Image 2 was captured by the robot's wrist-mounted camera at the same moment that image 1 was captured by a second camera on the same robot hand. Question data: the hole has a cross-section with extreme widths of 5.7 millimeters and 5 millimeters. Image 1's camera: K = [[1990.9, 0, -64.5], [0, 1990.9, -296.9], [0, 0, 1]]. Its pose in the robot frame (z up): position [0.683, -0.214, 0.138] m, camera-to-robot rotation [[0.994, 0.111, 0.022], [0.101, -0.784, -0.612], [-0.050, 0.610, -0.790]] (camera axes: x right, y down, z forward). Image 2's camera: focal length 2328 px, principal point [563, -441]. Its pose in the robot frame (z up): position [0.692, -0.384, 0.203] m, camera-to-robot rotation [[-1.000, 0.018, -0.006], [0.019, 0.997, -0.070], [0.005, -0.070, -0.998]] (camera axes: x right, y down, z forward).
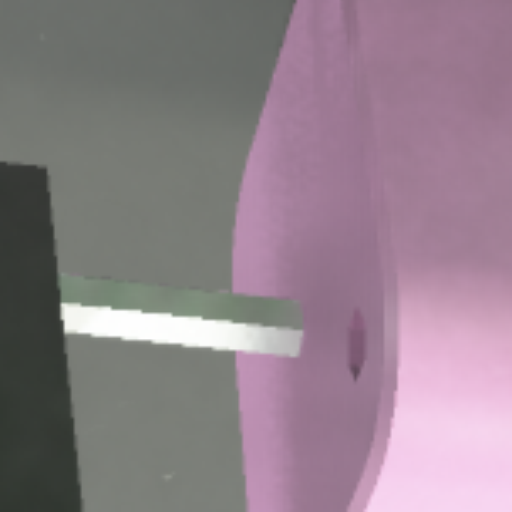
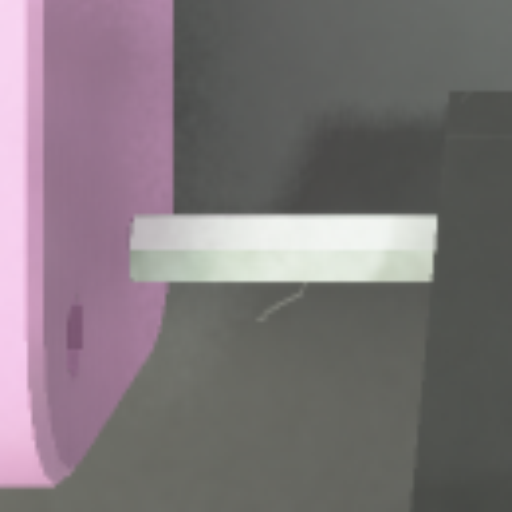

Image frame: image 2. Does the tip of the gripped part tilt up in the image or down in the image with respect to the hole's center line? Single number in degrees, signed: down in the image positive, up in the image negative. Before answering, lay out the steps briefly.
Tip at [131, 247]
20 mm back along its center line: [423, 247]
If it were straight, that would be at [424, 241]
The difference has a component of 6.0 px down in the image
At about 15.34 px/mm, that's 6.0 / 15.34 = 0.4 mm
Its rear end leans asin(0.4 / 20) = 1° that way, so its tip points up in the image
Answer: -1

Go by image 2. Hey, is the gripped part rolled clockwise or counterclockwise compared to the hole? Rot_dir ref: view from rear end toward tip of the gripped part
Counterclockwise

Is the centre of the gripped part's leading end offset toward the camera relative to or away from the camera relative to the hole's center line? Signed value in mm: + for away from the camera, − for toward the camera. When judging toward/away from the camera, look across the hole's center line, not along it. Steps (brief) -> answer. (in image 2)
Image 2: tip at [131, 247], hole at [74, 336]
Image 1: tip at [299, 328], hole at [356, 343]
Let g be the gap along the axis, d the offset away from image 2's camera, and s the offset downward in image 2
s ≈ -5.6 mm
In image 2 it looks 3.5 mm out along the axis: 0.98 g + 0.2 d = 3.5
In image 1 it looks -0.7 mm across the axis (down is positive): -0.92 d - 0.38 s = -0.7
Solving: g = 2.9 mm, d = 3.1 mm
Answer: 3.1

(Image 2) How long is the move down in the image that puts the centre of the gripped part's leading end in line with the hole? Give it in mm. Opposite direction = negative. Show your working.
Tip at [131, 247], hole at [74, 336]
Gap along the axis ≈ 3.0 mm
Pushed straight in, it lands at [87, 248]
Its miss has a component of 87.7 px up in the image
Scale that way ≈ 15.68 px/mm
Offset = 87.7 / 15.68 = 5.6 mm
Answer: 5.6
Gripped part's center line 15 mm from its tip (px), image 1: [115, 307]
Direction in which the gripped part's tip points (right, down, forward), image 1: [0.99, 0.12, 0.04]
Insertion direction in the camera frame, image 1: [0.99, 0.11, 0.02]
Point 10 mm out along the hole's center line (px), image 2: [225, 333]
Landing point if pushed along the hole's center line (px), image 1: [336, 332]
